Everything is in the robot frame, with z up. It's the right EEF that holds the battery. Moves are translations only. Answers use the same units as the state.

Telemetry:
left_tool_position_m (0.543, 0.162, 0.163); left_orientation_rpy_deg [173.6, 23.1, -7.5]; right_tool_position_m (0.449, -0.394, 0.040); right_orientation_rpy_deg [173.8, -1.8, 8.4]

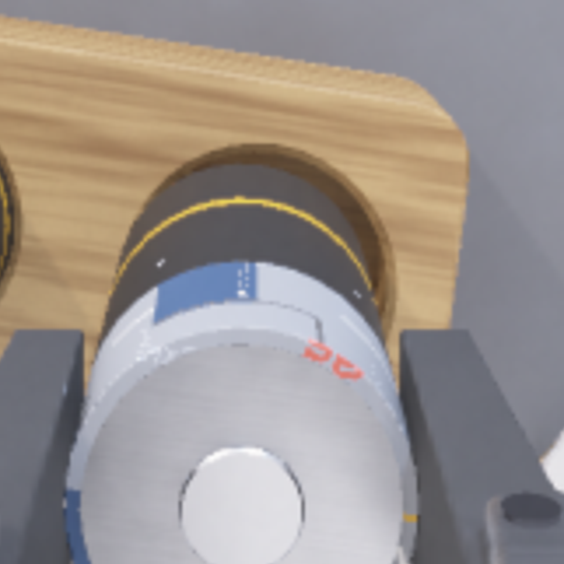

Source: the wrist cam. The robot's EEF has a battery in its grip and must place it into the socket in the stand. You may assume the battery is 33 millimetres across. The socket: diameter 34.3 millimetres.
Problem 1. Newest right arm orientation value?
[173.8, -1.8, 8.4]
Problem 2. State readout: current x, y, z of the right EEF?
(0.449, -0.394, 0.040)
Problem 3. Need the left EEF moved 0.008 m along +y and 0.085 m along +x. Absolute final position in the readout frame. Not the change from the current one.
(0.628, 0.170, 0.163)
